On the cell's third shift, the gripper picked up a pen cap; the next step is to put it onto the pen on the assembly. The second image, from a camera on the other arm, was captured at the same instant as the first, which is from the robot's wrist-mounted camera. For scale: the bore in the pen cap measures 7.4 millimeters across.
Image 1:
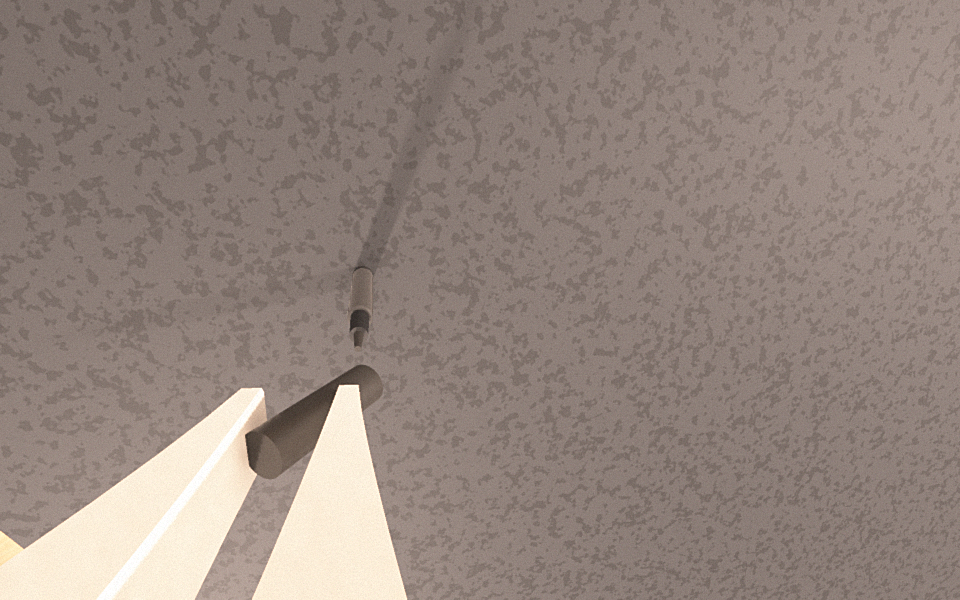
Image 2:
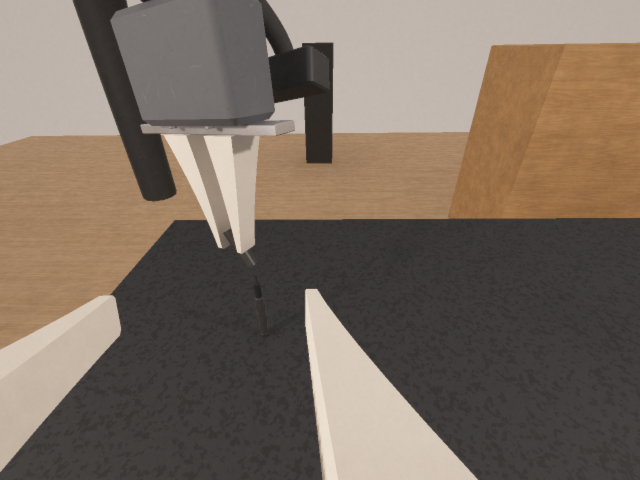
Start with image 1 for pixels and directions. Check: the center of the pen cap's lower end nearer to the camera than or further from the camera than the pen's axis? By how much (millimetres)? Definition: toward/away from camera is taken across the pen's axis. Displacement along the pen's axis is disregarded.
4 mm further

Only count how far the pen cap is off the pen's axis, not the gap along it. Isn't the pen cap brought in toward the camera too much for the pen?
No

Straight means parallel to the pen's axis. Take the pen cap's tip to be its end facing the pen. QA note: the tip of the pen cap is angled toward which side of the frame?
Right

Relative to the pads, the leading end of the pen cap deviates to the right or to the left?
Right
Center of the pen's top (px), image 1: x=357, y=349
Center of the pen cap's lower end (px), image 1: x=366, y=383
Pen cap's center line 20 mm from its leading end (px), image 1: x=312, y=420
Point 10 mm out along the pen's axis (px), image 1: x=356, y=364
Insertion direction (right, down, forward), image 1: [-0.20, -0.32, 0.93]
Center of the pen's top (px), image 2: x=255, y=274
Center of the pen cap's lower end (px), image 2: x=252, y=265
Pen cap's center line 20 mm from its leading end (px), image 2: x=238, y=244
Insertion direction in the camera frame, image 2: [0.01, 0.84, 0.55]
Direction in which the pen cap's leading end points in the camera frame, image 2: [0.49, 0.85, 0.19]
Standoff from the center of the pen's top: 13 mm
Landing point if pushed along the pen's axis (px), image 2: x=254, y=278
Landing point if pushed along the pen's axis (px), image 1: x=367, y=360
